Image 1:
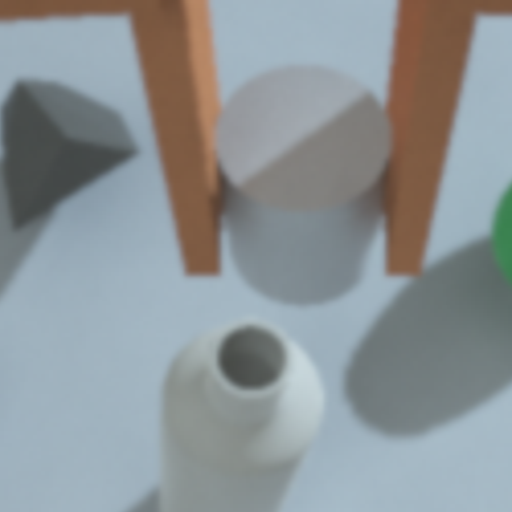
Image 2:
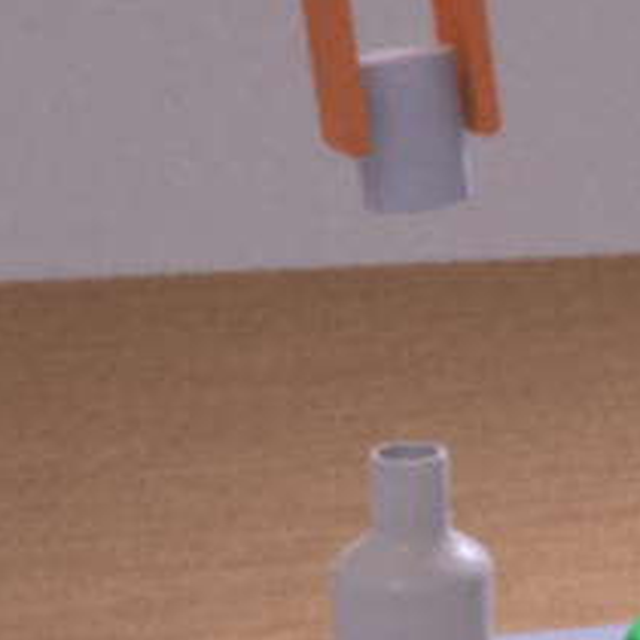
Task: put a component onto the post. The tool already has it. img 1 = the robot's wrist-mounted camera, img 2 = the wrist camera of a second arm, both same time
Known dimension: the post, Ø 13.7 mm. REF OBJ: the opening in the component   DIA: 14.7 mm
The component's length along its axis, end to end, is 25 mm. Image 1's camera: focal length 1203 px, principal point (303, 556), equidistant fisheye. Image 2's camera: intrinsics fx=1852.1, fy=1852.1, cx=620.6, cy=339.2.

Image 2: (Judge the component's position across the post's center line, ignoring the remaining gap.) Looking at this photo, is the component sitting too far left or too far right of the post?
It's sitting too far right.
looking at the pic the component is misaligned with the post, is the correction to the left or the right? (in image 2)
to the left
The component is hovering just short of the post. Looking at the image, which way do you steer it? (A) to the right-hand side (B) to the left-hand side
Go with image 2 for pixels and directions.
B
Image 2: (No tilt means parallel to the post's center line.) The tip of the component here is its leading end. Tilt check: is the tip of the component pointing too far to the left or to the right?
right
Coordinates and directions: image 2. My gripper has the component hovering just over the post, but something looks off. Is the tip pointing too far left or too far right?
Too far right.
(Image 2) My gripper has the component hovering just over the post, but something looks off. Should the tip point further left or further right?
Further left.
